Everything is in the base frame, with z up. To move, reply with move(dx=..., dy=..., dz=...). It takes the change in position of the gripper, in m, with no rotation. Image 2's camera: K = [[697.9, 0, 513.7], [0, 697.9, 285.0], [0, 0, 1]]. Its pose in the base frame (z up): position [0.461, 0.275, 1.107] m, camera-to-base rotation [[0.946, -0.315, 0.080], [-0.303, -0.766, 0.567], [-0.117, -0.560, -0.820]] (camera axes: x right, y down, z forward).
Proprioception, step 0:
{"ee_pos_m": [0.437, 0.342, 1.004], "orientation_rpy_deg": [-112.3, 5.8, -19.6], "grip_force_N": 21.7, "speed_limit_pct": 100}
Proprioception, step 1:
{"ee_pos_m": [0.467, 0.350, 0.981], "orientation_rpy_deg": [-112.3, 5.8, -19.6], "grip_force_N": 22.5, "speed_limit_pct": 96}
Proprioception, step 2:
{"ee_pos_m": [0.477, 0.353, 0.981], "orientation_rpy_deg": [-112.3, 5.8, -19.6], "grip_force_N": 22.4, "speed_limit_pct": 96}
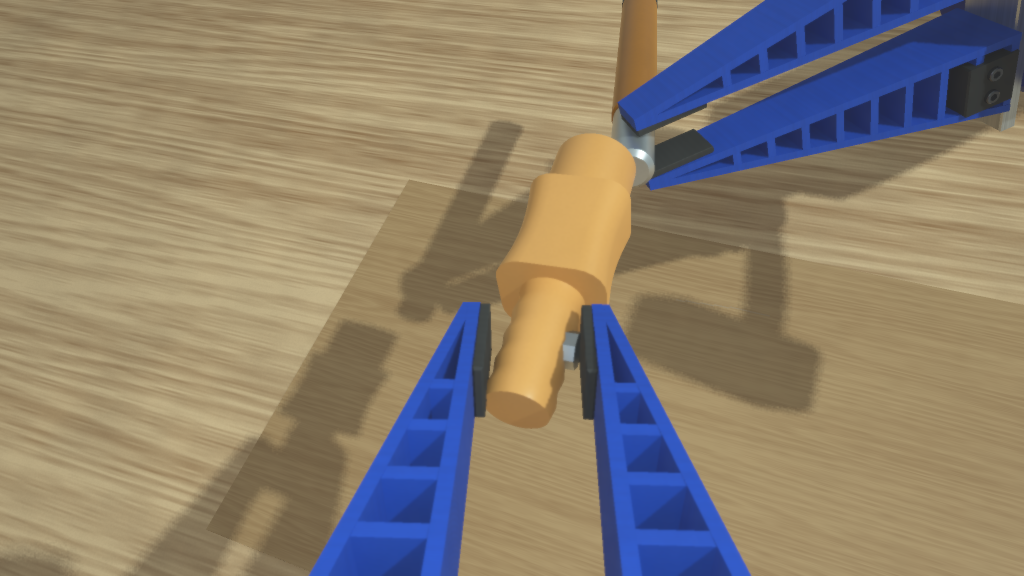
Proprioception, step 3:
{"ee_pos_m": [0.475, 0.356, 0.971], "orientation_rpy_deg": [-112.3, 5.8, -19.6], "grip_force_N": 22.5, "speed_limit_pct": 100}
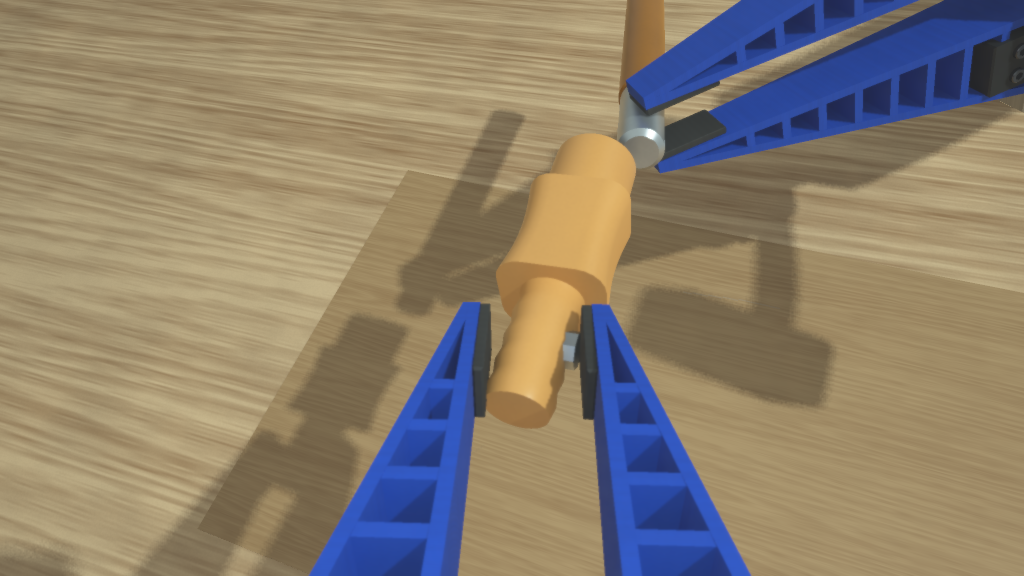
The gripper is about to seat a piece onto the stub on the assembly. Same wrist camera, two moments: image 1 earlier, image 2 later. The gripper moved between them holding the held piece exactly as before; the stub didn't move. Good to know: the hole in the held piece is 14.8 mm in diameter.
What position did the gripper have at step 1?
[0.467, 0.350, 0.981]
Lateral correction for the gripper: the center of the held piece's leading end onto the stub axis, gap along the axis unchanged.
move(dx=0.011, dy=-0.005, dz=0.001)
